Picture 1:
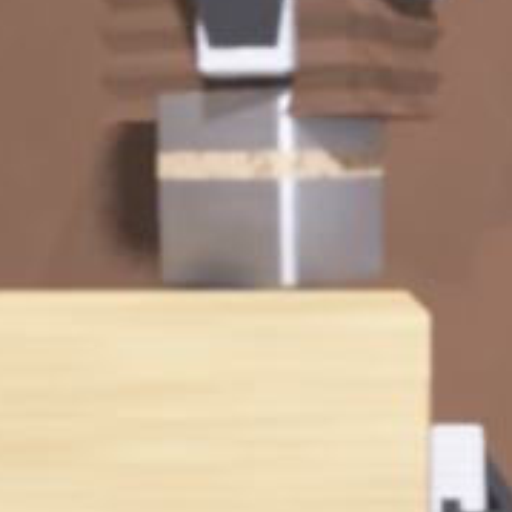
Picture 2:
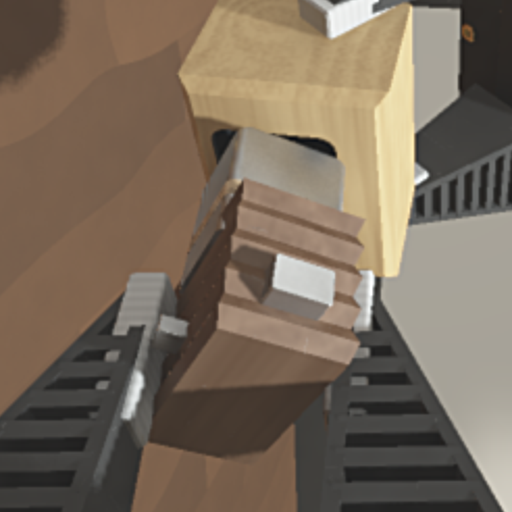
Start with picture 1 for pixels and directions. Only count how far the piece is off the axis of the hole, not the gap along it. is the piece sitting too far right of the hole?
yes
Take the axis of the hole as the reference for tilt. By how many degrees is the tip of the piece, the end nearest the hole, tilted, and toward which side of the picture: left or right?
2° to the right
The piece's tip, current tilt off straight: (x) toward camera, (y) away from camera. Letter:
y
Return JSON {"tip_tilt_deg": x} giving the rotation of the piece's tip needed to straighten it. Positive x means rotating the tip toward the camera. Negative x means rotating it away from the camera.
{"tip_tilt_deg": 8}
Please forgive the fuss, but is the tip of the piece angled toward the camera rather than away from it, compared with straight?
No
